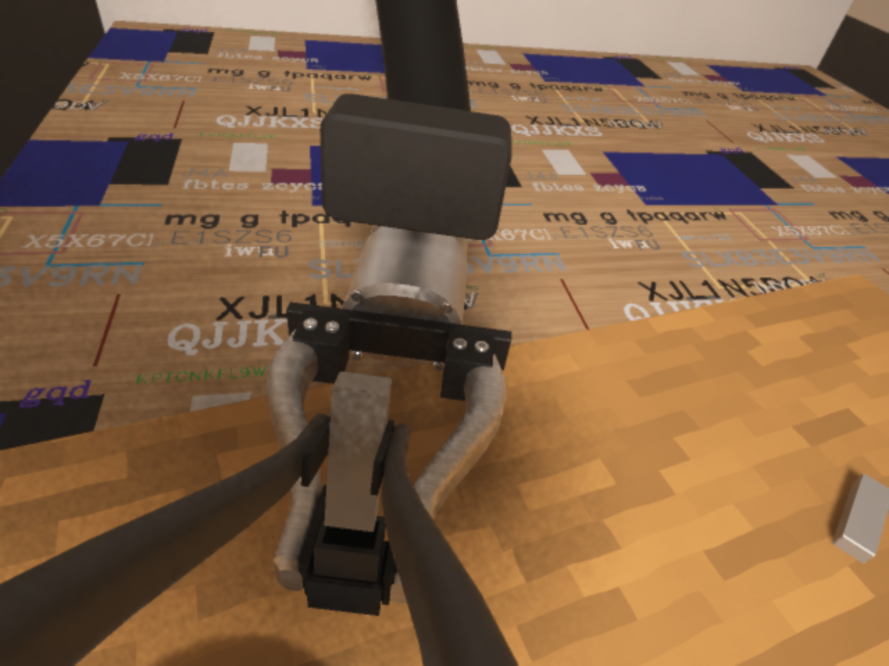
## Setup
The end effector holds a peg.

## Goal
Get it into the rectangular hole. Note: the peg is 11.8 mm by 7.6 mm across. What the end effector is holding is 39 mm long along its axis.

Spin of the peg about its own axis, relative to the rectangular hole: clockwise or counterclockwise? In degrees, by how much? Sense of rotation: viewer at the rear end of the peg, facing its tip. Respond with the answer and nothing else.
0 deg
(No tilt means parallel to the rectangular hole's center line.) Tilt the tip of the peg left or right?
Right
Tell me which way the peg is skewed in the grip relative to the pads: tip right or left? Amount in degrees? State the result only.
0 deg
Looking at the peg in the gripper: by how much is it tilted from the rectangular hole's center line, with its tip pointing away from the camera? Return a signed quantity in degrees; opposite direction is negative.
-8
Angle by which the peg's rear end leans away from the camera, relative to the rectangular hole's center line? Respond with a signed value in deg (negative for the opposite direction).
+8
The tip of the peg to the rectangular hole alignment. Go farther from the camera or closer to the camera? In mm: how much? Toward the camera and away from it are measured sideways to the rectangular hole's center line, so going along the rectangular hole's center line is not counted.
0 mm
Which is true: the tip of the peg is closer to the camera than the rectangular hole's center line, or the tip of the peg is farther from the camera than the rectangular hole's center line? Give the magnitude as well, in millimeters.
0 mm
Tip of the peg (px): (351, 519)
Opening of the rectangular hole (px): (351, 531)
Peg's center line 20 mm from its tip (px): (357, 452)
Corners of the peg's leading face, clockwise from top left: (333, 507), (375, 512), (371, 531), (327, 525)
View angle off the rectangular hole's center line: 37 deg
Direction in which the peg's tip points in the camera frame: [-0.13, 0.90, 0.40]
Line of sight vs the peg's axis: 47 deg
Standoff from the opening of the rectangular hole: 5 mm
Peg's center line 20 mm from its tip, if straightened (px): (354, 461)
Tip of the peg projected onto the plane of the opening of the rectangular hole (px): (351, 531)
